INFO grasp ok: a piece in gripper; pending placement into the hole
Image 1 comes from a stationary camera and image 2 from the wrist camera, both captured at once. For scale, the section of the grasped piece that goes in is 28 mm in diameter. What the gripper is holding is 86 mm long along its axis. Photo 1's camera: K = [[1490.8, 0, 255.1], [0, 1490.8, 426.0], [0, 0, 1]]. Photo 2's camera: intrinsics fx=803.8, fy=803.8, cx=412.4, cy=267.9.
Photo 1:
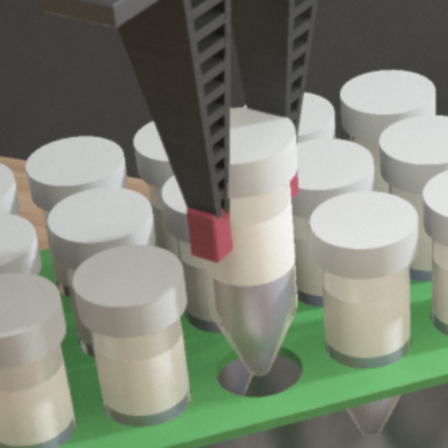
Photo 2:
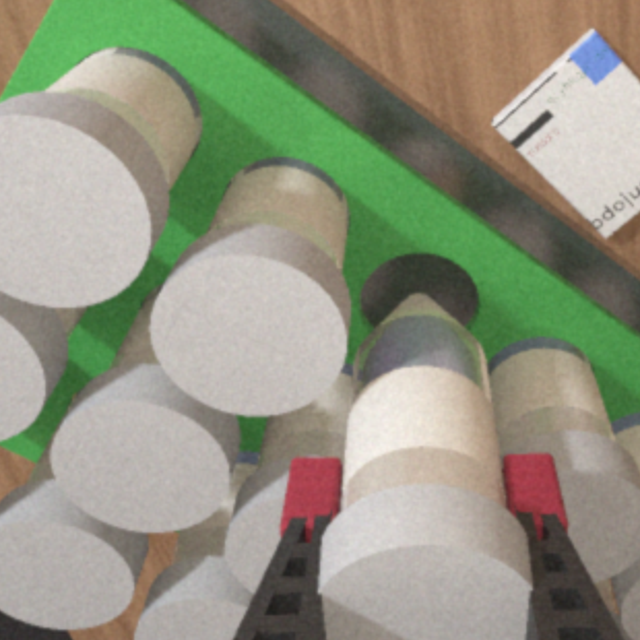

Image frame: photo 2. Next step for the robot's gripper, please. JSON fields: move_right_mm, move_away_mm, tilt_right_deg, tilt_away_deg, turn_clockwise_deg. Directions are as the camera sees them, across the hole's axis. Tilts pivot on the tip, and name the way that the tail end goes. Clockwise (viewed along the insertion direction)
{"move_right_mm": 0.2, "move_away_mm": 0.0, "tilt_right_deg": 0, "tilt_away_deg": 0, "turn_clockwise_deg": 0}
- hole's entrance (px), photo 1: (259, 370)
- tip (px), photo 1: (259, 369)
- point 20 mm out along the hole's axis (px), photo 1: (254, 320)
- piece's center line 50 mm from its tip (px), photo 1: (247, 240)
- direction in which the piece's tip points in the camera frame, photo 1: [0.07, 0.77, 0.63]
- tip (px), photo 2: (418, 305)
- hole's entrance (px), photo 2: (419, 305)
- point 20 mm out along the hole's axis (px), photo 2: (420, 355)
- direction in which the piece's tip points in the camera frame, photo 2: [-0.01, -0.50, 0.87]
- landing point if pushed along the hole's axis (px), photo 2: (418, 305)
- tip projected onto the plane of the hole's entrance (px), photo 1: (259, 369)
